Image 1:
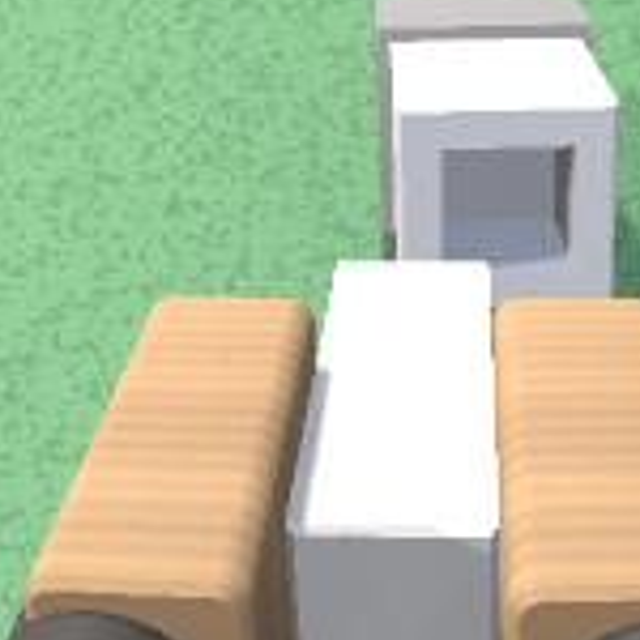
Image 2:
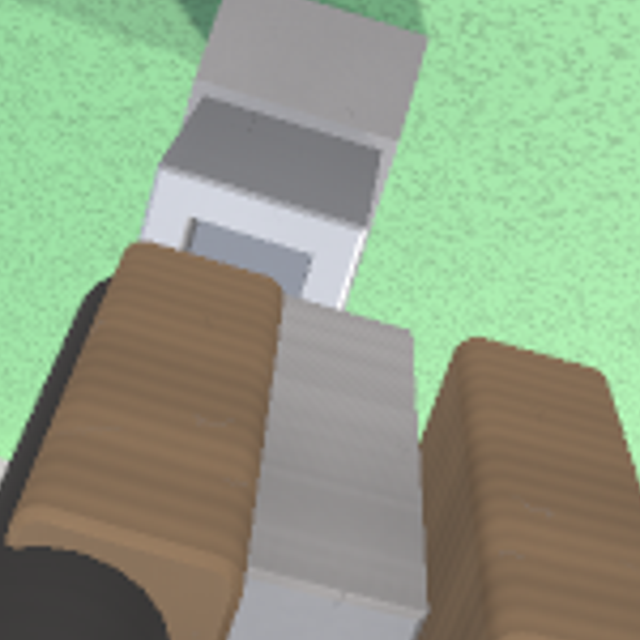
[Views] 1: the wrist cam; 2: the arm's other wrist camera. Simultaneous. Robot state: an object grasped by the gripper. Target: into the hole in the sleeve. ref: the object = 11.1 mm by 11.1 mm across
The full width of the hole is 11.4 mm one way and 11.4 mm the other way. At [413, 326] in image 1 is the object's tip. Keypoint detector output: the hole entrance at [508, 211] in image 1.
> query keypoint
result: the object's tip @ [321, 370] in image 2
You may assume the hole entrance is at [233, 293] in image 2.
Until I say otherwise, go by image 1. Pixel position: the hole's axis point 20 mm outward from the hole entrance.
[534, 307]
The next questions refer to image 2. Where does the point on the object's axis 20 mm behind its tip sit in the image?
[311, 509]
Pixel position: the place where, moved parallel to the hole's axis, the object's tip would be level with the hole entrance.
[338, 291]
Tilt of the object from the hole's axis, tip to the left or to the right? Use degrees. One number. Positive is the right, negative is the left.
-4
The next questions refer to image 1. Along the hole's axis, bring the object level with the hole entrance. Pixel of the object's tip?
[407, 248]
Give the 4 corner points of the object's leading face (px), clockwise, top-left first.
[344, 264], [481, 264], [480, 386], [348, 385]
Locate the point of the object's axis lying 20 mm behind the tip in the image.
[404, 459]
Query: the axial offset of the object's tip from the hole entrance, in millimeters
15.9
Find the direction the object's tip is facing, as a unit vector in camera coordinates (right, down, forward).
[0.00, -0.29, 0.96]
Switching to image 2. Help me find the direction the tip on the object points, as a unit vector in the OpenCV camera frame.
[0.00, -0.29, 0.96]
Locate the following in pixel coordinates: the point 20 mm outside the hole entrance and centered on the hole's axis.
[193, 394]
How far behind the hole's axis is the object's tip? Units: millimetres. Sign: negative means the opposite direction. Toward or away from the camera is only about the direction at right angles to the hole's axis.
-3.1
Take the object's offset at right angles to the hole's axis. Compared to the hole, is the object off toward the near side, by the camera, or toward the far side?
Toward the near side, 3.1 mm.
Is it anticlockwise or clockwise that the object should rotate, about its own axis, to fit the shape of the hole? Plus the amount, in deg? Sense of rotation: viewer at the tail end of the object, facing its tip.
1° anticlockwise
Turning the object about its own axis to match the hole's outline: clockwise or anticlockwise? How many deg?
1° anticlockwise
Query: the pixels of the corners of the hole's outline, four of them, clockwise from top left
[187, 215], [313, 254], [278, 367], [156, 329]
